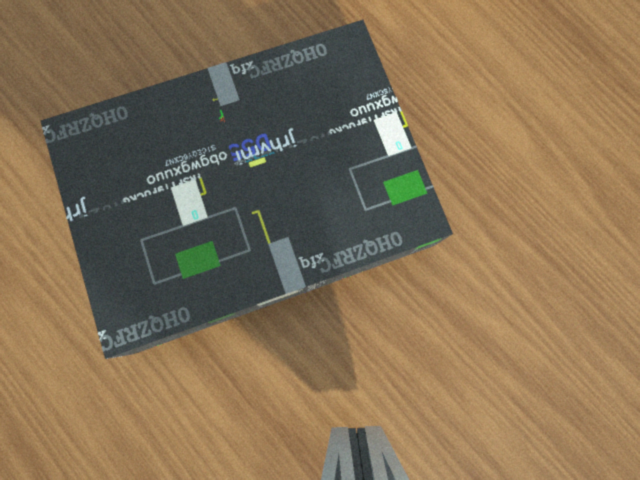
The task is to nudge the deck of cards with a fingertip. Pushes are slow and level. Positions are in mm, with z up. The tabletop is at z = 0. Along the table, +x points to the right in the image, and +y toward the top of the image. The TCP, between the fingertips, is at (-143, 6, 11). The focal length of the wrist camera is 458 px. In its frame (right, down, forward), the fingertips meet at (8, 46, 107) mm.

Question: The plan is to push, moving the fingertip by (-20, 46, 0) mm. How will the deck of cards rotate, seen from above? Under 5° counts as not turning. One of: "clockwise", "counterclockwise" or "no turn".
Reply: no turn

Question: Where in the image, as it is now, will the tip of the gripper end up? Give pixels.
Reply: (275, 243)

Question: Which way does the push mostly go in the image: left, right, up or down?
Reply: up

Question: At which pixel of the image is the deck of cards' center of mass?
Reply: (248, 186)

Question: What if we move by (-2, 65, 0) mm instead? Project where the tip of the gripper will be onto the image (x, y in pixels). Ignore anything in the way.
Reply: (345, 171)
